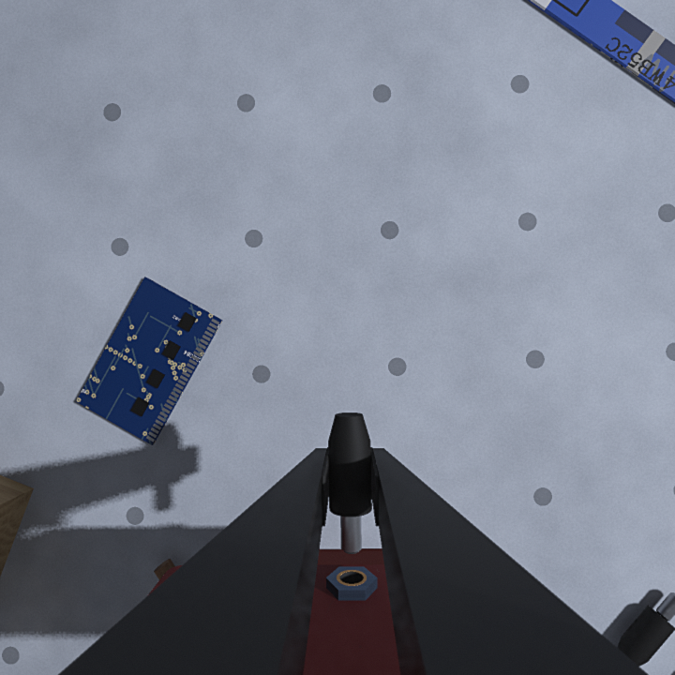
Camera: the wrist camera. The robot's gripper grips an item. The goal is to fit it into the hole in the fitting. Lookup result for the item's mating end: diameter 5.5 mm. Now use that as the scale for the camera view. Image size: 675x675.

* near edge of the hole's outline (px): (351, 584)
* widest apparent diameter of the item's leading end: 15 px
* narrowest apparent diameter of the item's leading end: 7 px
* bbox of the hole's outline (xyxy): [339, 571, 363, 584]
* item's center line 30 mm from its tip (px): (349, 436)
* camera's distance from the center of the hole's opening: 13.6 cm
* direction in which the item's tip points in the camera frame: [0.02, 1.00, 0.00]
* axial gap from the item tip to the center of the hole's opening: 7.1 mm
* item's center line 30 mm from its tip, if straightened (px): (349, 436)
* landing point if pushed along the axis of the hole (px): (351, 577)
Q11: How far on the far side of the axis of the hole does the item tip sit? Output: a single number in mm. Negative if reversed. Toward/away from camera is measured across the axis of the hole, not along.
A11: 0.0
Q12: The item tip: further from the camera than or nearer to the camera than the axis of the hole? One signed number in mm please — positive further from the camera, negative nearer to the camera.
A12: 0.0
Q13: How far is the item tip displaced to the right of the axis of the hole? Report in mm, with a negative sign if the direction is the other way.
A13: +0.1
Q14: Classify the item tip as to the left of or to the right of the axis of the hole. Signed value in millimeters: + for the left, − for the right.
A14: -0.1
